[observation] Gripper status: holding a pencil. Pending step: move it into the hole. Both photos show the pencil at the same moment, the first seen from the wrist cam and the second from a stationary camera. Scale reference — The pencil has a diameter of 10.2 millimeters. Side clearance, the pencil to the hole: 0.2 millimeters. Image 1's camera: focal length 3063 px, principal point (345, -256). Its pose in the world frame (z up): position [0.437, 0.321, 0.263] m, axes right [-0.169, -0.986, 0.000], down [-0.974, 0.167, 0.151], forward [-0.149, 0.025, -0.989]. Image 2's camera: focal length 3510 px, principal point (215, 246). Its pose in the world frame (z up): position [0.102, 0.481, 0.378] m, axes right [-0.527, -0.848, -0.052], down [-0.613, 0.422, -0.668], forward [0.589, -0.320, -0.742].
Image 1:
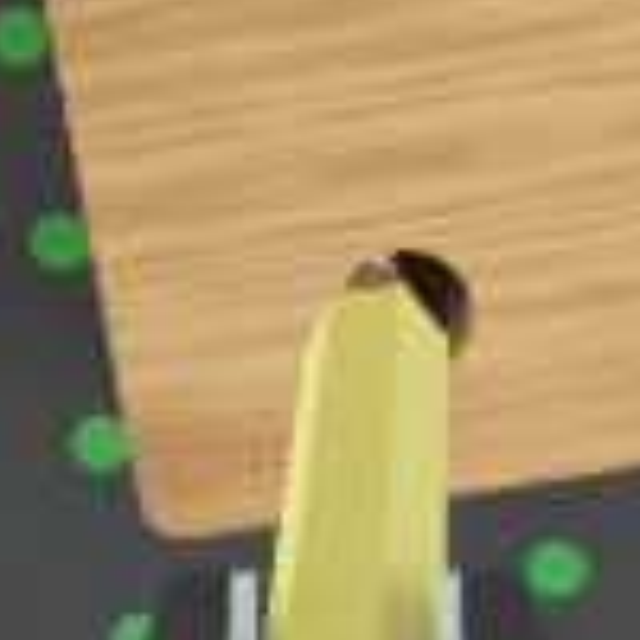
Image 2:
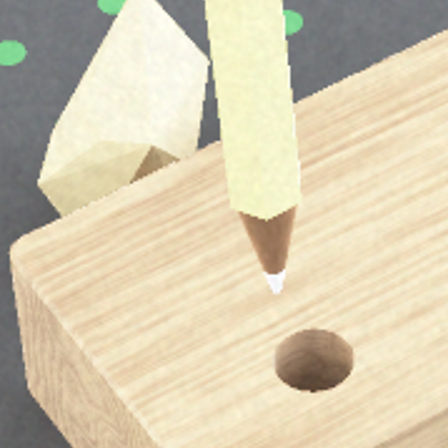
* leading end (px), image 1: (383, 262)
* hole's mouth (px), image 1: (407, 314)
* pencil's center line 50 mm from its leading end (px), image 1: (362, 522)
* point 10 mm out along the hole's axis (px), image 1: (409, 358)
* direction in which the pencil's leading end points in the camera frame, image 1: [0.04, -0.15, 0.99]
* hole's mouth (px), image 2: (313, 360)
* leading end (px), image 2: (276, 290)
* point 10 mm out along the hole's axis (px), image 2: (311, 309)
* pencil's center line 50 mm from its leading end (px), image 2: (245, 17)
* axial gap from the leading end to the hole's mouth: 0.76 cm
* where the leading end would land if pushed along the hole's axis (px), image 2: (279, 328)
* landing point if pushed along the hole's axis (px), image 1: (382, 231)

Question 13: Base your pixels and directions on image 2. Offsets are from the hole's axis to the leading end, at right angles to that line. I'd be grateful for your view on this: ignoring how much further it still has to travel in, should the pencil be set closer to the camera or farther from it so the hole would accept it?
closer

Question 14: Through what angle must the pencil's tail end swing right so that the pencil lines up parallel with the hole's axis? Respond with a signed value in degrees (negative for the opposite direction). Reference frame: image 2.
2

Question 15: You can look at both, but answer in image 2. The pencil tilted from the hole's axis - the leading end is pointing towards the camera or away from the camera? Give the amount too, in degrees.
away, 1°

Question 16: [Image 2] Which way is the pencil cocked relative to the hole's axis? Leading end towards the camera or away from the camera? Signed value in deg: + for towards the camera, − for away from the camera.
-1

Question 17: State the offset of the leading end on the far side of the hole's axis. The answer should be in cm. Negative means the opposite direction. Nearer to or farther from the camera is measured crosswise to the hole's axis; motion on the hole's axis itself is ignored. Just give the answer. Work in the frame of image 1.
-0.69

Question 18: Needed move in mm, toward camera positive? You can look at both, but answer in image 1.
-6.9 mm
